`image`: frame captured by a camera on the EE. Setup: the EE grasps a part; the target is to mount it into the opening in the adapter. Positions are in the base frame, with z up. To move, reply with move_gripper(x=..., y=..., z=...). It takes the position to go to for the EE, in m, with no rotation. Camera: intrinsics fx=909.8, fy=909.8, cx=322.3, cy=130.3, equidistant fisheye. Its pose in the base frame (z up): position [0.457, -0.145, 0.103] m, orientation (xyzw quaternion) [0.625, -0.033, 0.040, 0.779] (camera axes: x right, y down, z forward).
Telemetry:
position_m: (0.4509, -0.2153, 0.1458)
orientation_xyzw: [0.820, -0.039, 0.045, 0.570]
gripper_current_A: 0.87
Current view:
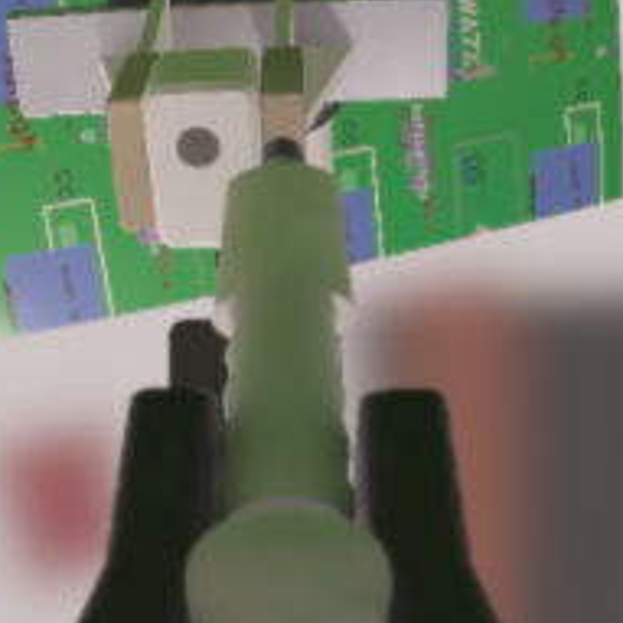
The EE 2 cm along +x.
move_gripper(x=0.4709, y=-0.2153, z=0.1458)
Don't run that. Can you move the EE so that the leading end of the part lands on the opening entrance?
move_gripper(x=0.4379, y=-0.2240, z=0.1454)
